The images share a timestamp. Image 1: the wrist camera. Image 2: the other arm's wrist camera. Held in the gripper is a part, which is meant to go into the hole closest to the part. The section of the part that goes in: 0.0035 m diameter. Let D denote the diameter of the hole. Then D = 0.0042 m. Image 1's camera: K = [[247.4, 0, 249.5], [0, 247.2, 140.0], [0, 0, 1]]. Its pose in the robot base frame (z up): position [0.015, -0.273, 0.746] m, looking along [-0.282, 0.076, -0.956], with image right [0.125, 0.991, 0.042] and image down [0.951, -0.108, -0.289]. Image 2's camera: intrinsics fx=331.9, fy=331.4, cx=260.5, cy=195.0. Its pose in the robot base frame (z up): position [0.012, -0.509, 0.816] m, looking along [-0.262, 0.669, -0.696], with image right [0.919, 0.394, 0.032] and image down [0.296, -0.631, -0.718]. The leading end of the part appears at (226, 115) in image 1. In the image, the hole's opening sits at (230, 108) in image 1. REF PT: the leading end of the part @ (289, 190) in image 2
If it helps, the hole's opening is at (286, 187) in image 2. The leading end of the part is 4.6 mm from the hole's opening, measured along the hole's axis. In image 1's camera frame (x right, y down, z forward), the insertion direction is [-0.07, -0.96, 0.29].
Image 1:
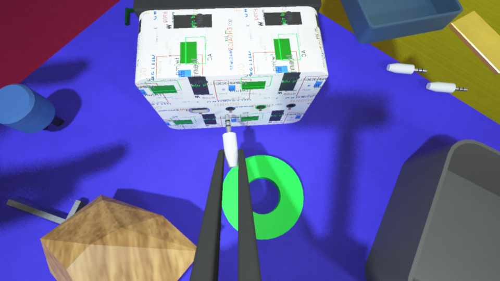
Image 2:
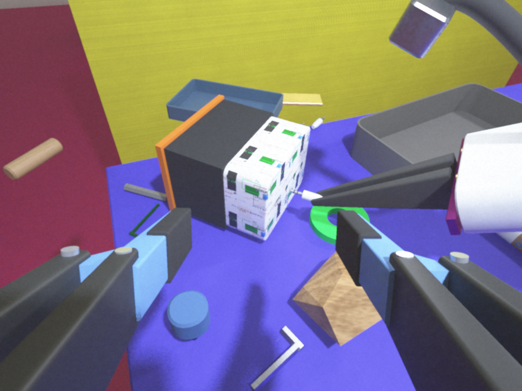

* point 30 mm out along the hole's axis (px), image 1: (232, 151)
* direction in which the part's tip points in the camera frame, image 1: [-0.13, -0.95, 0.28]
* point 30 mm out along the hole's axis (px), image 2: (314, 197)
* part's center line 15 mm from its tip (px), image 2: (304, 194)
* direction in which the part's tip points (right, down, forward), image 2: [-0.92, -0.30, 0.25]
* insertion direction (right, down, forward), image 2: [-0.90, -0.33, 0.30]
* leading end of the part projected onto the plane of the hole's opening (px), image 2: (285, 188)
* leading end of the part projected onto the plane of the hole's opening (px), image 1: (226, 108)

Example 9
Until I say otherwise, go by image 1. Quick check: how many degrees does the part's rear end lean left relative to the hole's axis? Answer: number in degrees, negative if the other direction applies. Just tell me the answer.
-3

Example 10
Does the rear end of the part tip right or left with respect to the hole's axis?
right

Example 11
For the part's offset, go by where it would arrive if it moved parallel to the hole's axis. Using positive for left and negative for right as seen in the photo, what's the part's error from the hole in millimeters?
+3 mm

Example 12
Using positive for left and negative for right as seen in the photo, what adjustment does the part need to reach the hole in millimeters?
-3 mm

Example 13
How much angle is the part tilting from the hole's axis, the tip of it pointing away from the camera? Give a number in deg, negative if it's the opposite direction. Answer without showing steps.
0

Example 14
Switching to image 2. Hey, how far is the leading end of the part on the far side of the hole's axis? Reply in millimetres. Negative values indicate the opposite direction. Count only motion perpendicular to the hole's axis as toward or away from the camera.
-2

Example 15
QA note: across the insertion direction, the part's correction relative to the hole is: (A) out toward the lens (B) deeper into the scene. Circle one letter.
B
